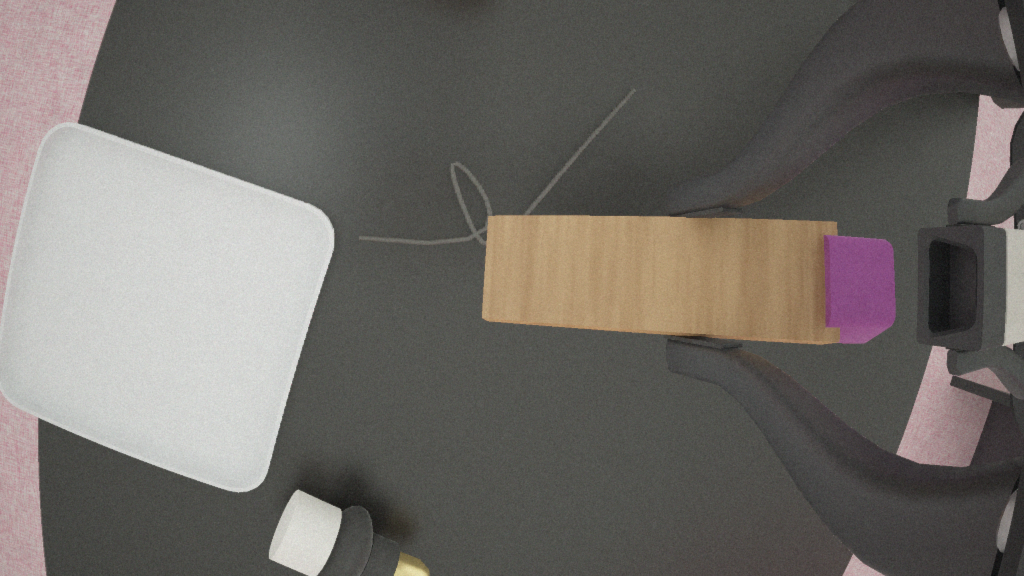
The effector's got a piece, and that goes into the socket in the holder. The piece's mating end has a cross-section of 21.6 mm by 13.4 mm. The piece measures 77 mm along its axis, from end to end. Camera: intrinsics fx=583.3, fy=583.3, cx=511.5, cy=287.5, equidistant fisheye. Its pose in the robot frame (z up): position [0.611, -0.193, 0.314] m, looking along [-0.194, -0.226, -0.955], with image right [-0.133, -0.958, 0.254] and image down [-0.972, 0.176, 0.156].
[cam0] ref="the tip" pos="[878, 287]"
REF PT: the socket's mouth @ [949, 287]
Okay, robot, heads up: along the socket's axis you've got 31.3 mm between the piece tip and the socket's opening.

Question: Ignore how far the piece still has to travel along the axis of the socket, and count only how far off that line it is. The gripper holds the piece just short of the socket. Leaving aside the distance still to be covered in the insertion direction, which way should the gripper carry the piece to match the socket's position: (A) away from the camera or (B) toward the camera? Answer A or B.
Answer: A

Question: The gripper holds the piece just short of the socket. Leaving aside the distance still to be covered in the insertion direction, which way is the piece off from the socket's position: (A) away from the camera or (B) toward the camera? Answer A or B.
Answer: B

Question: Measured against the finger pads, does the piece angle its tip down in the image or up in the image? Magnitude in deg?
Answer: 2° down

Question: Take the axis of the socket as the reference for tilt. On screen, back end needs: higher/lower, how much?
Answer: Lower, 4°

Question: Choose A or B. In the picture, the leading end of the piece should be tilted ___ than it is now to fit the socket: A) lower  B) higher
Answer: B

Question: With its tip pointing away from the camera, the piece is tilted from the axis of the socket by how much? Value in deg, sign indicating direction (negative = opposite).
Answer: -21

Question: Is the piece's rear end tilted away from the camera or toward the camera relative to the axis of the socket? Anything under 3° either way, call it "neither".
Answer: Away

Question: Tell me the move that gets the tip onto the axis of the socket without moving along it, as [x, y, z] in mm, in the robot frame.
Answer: [-1.2, 0.2, -2.2]

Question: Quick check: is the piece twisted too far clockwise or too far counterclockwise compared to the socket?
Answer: counterclockwise

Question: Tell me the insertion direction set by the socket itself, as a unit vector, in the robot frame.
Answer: [-0.15, -0.99, 0.00]

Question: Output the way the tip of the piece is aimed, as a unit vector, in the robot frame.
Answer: [-0.15, -0.92, 0.36]

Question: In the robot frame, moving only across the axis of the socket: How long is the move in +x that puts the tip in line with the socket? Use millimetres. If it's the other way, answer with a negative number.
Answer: -1
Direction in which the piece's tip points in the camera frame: [0.99, 0.04, -0.11]
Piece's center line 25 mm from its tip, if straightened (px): [789, 290]
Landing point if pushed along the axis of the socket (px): [957, 283]
